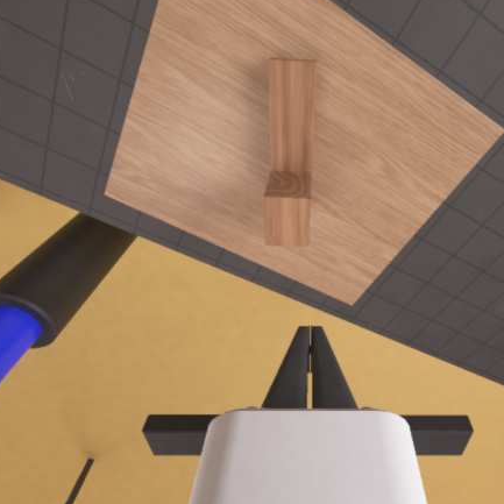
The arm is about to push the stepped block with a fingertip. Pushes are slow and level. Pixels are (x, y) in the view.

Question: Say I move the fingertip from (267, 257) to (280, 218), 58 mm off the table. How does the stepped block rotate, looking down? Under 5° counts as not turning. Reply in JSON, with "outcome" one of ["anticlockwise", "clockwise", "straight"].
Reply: {"outcome": "straight"}
